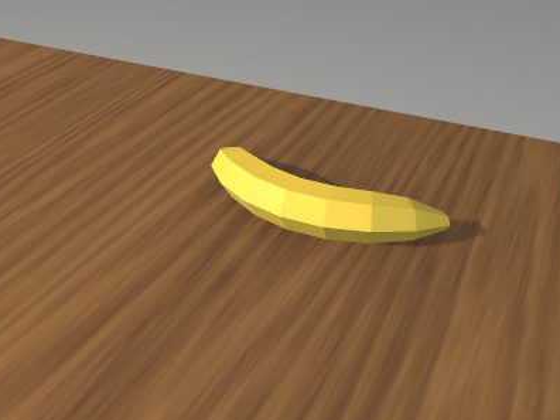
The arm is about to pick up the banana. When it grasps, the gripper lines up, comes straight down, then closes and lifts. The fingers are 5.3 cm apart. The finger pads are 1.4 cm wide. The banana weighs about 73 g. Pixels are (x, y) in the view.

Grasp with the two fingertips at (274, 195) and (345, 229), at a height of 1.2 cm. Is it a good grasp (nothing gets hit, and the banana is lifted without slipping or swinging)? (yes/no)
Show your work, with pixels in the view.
Way in: a finger hits the banana at (269, 177).
Answer: no
